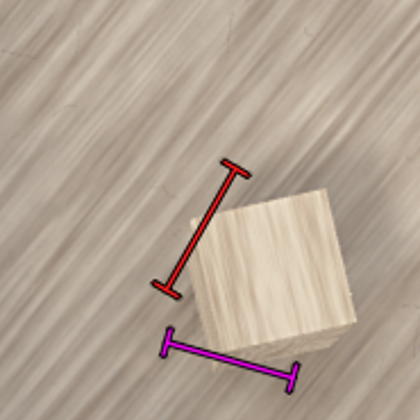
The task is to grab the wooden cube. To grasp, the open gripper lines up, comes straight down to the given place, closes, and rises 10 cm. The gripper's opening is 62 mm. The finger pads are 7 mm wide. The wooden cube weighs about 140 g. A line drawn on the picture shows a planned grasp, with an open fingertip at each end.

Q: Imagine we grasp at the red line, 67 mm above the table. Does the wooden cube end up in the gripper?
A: No
